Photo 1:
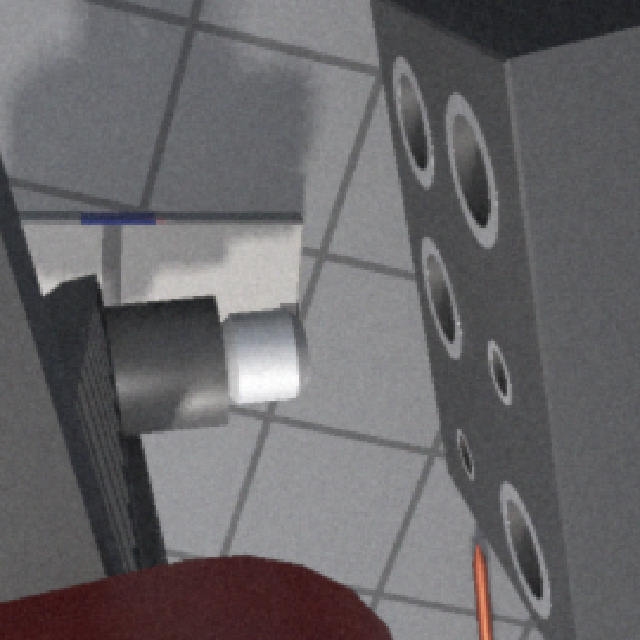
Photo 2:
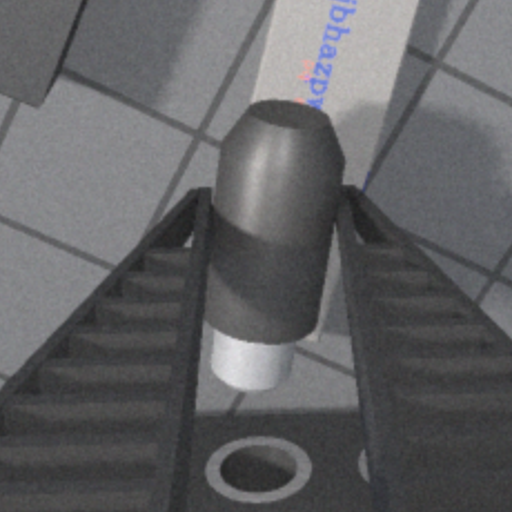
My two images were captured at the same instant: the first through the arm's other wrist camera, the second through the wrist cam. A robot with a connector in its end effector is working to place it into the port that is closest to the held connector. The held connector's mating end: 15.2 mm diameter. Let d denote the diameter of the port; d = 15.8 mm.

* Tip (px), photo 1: [303, 351]
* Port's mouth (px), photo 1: [440, 298]
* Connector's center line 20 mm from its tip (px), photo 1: [184, 363]
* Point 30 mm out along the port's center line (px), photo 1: [268, 339]
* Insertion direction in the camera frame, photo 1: [0.97, -0.24, -0.06]
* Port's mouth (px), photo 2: [258, 468]
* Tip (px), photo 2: [249, 376]
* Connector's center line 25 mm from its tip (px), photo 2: [267, 260]
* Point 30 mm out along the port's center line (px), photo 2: [255, 339]
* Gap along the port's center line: 25.0 mm
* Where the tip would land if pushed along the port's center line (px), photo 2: [252, 485]
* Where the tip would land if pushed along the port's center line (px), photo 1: [450, 315]

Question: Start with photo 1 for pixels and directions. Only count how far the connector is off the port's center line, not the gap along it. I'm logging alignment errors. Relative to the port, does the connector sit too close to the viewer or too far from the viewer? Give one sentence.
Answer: It sits too close to the viewer.

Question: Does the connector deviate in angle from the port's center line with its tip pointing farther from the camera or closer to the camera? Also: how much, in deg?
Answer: 4° farther

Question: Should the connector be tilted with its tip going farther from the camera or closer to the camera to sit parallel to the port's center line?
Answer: Closer

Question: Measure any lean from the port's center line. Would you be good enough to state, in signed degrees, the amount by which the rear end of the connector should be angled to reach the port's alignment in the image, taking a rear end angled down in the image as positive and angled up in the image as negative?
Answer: +8°
